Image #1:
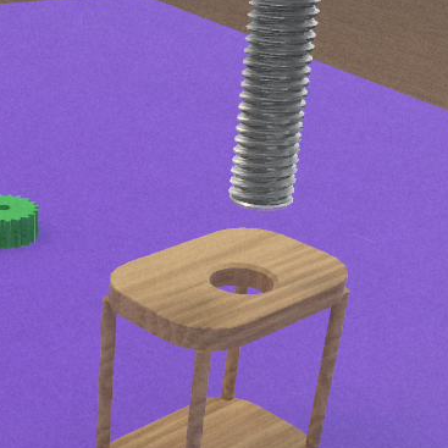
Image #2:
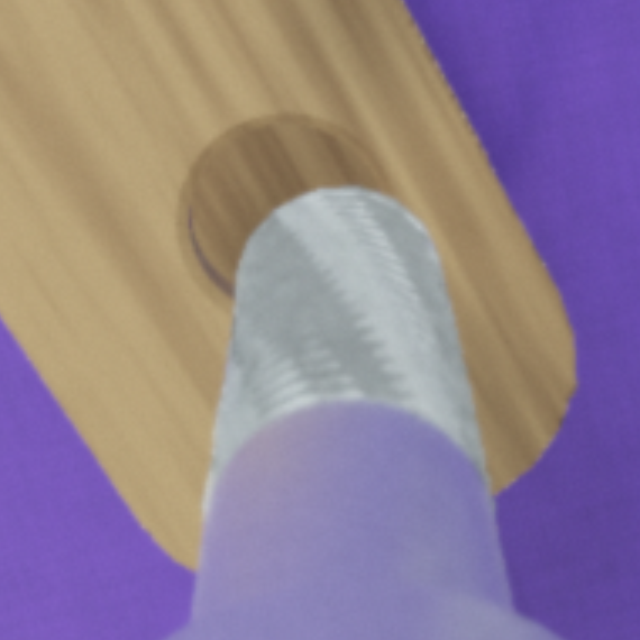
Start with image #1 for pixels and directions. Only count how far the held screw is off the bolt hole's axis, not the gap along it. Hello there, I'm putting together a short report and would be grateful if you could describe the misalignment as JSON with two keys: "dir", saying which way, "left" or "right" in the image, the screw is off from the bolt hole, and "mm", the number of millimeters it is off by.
{"dir": "right", "mm": 2.5}
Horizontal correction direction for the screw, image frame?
left
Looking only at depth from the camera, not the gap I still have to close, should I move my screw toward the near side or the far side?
Toward the far side.
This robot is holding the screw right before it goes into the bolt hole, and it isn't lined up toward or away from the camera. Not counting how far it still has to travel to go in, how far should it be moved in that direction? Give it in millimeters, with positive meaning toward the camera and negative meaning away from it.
-3.9 mm
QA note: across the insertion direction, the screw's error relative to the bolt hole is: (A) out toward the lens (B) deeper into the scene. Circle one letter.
A
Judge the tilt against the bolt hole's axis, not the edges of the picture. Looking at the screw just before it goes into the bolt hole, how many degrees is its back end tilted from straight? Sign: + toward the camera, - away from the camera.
-2°
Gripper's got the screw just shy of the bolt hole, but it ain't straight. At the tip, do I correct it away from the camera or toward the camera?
Away
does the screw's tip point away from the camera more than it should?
no
